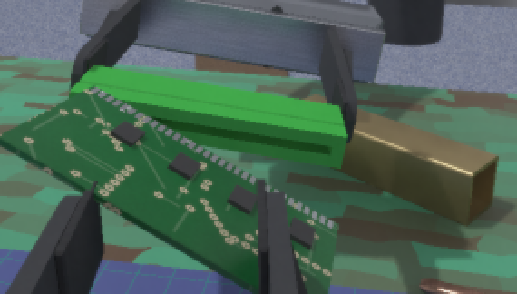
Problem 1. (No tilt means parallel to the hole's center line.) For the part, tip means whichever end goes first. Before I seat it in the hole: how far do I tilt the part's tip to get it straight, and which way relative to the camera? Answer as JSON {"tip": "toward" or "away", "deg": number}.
{"tip": "toward", "deg": 3.2}

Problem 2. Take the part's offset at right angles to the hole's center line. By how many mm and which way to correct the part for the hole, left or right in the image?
3 mm left

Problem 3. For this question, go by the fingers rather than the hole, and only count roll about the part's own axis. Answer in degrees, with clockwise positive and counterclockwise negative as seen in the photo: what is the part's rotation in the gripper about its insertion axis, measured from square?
+27.8°

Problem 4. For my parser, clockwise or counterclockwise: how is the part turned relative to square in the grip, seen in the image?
clockwise

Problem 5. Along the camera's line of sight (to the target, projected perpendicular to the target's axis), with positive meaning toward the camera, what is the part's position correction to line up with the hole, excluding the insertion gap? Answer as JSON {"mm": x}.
{"mm": -2}

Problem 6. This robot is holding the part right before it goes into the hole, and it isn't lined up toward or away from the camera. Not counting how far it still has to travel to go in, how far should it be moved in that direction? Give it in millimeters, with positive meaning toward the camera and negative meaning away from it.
-2 mm

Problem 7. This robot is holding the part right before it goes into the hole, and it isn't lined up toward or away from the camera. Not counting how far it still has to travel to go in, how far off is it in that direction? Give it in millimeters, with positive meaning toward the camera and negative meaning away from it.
+2 mm

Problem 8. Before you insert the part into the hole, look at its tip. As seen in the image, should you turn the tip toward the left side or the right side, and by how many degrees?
The left side, 10.6 degrees

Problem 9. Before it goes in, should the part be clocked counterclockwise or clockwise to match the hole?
counterclockwise

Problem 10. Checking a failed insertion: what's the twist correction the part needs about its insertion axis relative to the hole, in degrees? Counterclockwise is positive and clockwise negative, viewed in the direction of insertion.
16.9°

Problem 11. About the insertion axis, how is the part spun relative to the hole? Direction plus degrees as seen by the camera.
CW 16.9°
